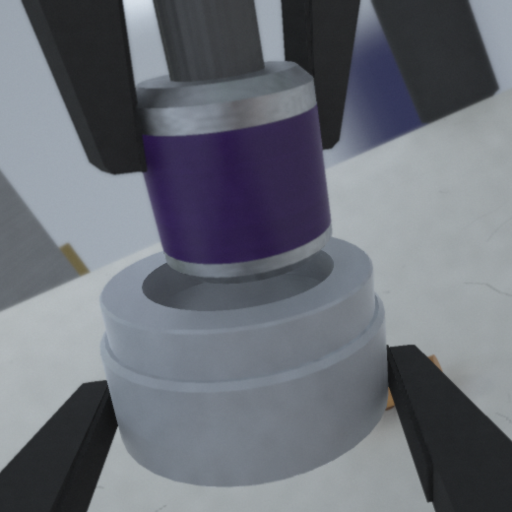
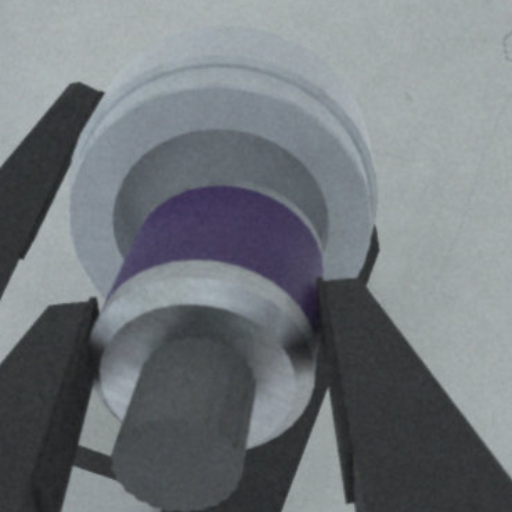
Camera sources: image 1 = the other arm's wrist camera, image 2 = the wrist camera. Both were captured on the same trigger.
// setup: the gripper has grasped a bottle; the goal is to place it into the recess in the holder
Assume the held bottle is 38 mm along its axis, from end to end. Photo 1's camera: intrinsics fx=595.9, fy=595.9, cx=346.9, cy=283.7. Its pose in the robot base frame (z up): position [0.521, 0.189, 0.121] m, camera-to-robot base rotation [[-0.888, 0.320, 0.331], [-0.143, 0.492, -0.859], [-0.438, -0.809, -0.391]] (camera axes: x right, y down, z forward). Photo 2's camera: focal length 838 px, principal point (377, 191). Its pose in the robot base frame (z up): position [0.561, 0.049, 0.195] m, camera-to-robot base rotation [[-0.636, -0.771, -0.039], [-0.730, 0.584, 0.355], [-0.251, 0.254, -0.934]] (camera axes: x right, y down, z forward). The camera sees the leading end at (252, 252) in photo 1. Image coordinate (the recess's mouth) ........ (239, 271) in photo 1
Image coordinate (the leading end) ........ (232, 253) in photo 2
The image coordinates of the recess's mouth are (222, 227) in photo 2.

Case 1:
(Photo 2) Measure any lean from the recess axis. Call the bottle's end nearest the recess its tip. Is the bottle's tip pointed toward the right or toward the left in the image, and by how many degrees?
Toward the right, 4°

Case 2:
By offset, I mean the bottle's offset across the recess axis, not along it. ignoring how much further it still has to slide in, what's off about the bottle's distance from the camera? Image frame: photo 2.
it's too far

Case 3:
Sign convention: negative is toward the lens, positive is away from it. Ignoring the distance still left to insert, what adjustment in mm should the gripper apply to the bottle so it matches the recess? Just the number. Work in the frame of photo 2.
-2.0

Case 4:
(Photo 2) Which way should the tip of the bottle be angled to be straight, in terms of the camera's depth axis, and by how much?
Away from the camera, 3°

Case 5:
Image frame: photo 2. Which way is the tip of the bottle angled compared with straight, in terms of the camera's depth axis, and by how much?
Toward the camera, 3°

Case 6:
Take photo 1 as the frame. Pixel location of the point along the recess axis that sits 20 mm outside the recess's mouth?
(221, 142)

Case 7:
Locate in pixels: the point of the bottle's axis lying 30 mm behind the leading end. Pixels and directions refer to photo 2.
(192, 406)

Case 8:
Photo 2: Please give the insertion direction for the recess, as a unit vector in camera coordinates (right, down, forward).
[-0.09, -0.44, 0.89]

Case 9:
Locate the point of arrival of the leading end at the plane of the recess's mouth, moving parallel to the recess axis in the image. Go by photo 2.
(233, 241)

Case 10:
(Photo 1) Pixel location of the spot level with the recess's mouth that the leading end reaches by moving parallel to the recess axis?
(254, 272)
